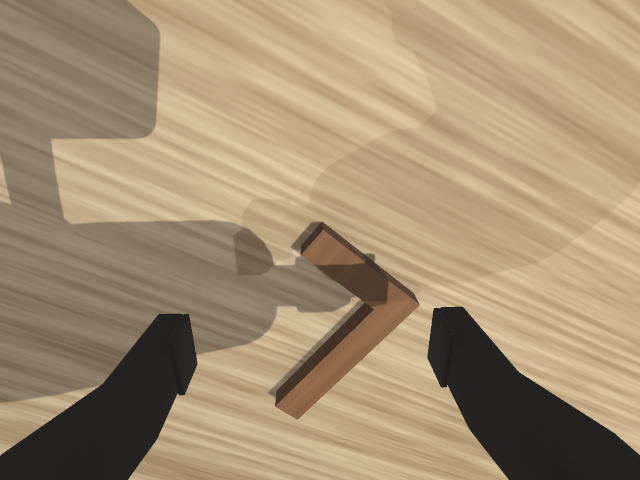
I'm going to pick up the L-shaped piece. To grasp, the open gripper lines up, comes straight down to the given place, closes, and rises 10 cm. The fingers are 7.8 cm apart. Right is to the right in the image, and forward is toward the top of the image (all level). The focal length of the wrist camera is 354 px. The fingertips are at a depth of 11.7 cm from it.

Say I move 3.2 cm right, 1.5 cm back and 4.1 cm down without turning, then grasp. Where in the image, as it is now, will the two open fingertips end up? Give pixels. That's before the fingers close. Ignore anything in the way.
(297, 308) and (467, 304)

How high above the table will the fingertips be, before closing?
0.8 cm

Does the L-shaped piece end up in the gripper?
Yes.
